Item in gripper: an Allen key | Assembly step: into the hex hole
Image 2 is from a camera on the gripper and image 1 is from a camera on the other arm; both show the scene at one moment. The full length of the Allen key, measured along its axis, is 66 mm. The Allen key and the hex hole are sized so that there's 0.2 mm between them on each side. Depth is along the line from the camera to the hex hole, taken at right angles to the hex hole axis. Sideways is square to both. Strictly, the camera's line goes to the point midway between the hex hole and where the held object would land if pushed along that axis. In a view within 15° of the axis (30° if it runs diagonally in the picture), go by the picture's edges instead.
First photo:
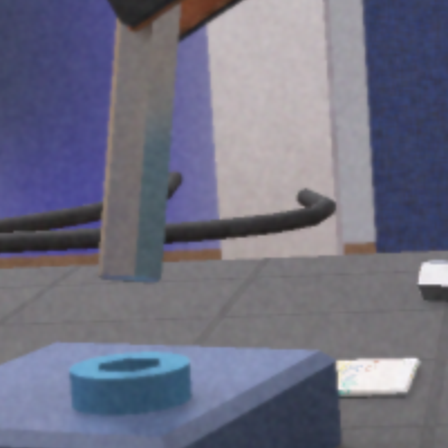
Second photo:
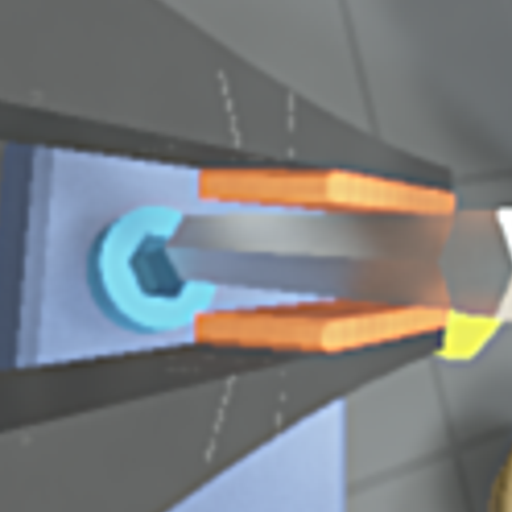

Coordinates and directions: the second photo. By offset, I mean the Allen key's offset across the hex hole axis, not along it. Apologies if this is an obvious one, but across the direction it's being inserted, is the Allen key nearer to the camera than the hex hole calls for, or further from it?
nearer
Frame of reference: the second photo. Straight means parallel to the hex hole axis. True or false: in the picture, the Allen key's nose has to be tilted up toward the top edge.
False
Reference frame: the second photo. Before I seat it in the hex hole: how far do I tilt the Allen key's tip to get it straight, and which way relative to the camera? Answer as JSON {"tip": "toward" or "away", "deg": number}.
{"tip": "toward", "deg": 8}
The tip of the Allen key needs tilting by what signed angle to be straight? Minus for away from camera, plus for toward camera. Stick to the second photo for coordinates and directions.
+8°
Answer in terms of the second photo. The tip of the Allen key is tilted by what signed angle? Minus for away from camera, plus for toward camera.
-8°
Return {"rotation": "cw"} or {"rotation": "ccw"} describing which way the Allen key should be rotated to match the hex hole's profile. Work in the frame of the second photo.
{"rotation": "cw"}
